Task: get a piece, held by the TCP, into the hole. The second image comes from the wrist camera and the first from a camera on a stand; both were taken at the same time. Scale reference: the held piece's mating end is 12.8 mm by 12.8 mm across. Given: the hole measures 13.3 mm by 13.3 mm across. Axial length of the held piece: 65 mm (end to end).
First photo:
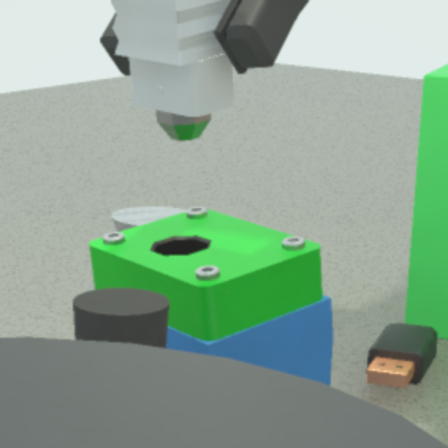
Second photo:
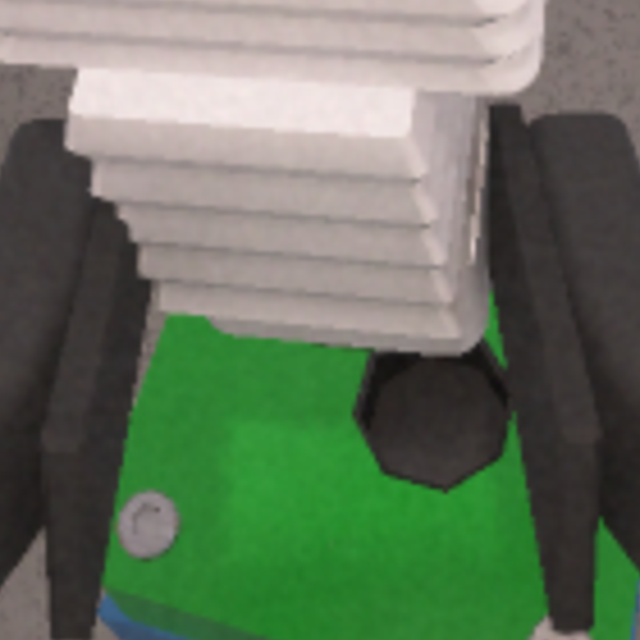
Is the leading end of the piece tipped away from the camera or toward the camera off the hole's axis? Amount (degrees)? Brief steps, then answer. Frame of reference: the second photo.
If it were straight, the piece would be seen about 22° from end-on
It's seen about 23° from end-on
Its tail end leans 23 - 22 = 1° away from the camera, so its leading end points toward the camera
Answer: Toward, 1°
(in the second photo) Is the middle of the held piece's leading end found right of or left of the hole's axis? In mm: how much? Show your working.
Leading end at [364, 292], hole at [434, 402]
Gap along the axis ≈ 27.7 mm
Pushed straight in, it lands at [389, 406]
Its miss has a component of 44.5 px left
Scale that way ≈ 10.51 px/mm
Offset = 44.5 / 10.51 = 4.2 mm
Answer: Left, 4.2 mm
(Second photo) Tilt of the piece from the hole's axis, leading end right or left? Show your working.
Leading end at [364, 292]
30 mm back along its center line: [308, 114]
If it were straight, that would be at [325, 118]
The difference has a component of 16.2 px left
At about 14.67 px/mm, that's 16.2 / 14.67 = 1.1 mm
Its tail end leans asin(1.1 / 30) = 2° that way, so its leading end points right
Answer: Right
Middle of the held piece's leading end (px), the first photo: [185, 136]
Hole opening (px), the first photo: [180, 245]
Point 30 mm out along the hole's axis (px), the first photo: [169, 125]
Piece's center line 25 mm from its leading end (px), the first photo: [178, 30]
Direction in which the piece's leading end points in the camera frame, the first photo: [0.04, 0.90, 0.44]
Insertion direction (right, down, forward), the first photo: [0.07, 0.91, 0.41]
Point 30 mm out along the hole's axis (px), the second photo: [413, 276]
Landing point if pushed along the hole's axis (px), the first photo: [195, 247]
